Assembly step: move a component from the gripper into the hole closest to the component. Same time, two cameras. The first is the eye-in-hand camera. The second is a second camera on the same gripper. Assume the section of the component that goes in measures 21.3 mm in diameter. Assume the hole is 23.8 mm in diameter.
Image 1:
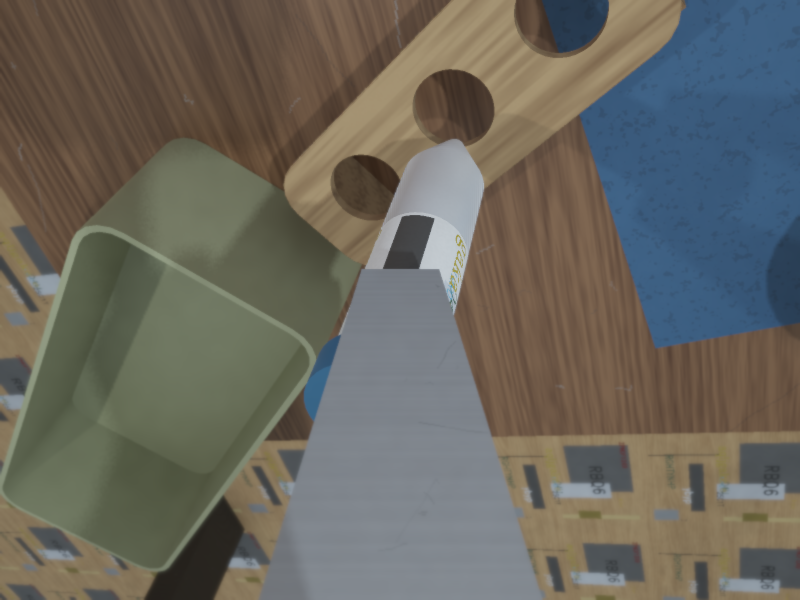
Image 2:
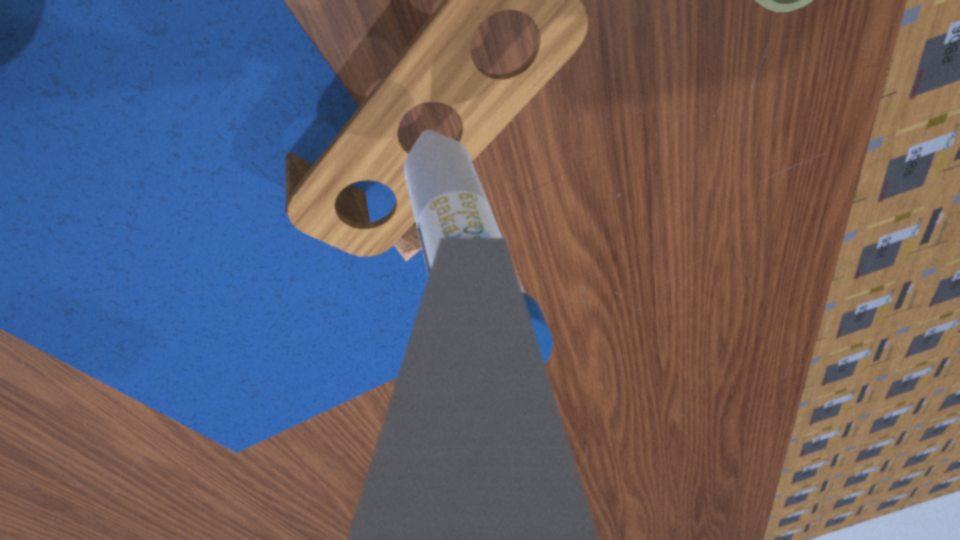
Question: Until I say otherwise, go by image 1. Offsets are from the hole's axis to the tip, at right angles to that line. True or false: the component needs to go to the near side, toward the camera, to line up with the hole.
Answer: True
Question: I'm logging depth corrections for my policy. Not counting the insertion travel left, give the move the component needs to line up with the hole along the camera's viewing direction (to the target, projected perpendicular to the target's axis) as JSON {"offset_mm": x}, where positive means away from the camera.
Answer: {"offset_mm": -4.8}
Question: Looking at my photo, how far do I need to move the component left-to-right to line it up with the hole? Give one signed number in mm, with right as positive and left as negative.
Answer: -4.1 mm
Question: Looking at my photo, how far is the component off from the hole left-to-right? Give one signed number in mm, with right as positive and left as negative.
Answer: +4.1 mm
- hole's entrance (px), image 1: (453, 109)
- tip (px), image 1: (454, 147)
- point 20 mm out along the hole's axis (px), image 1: (441, 141)
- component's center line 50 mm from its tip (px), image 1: (420, 256)
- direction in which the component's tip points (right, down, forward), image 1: [0.21, -0.66, 0.72]
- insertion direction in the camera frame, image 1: [0.21, -0.62, 0.76]
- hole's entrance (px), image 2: (430, 131)
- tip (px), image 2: (427, 136)
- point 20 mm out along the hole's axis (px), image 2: (440, 164)
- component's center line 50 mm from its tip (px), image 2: (456, 227)
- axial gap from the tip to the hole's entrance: 11.7 mm
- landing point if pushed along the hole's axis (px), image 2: (422, 118)
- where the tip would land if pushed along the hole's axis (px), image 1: (461, 129)
